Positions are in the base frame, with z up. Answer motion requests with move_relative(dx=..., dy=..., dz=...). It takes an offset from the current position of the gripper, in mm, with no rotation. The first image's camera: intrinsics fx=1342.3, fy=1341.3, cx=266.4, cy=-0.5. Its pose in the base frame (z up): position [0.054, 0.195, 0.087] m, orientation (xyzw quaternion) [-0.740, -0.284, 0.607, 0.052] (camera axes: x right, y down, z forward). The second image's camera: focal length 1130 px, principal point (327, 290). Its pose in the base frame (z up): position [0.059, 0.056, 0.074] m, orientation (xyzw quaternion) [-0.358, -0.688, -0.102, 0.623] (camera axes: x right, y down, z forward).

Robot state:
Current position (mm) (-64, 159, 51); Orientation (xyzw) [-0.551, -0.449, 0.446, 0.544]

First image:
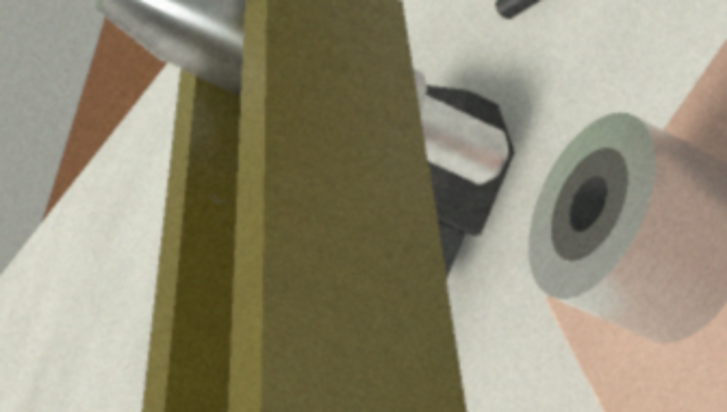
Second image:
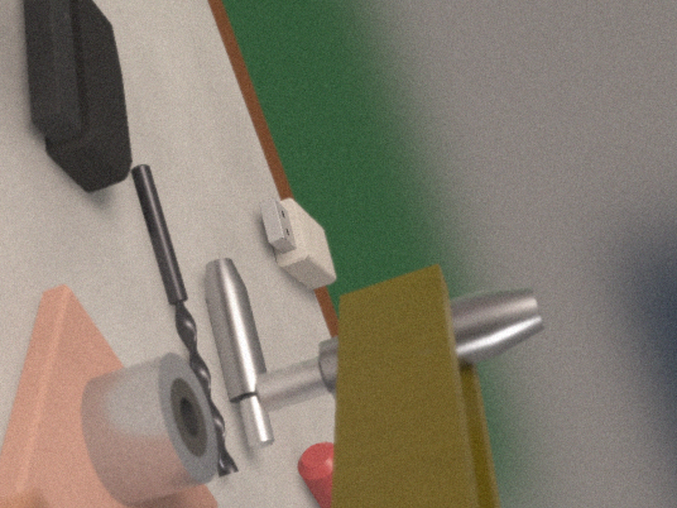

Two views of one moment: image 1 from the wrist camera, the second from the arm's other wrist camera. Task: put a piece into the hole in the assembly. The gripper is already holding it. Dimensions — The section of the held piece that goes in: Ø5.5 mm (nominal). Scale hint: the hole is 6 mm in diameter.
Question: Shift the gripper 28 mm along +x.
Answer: move_relative(dx=28, dy=0, dz=0)

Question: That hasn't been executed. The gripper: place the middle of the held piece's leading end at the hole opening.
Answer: move_relative(dx=0, dy=0, dz=-11)

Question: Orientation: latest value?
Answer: [-0.551, -0.449, 0.446, 0.544]
